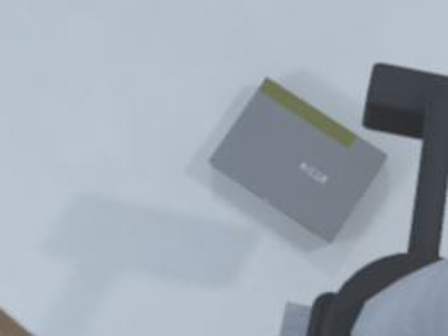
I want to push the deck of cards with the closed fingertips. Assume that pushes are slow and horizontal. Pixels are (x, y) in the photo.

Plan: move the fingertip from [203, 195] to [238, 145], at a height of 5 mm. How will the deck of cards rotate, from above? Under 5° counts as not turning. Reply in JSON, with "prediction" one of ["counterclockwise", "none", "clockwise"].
{"prediction": "clockwise"}

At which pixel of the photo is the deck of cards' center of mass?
[298, 160]
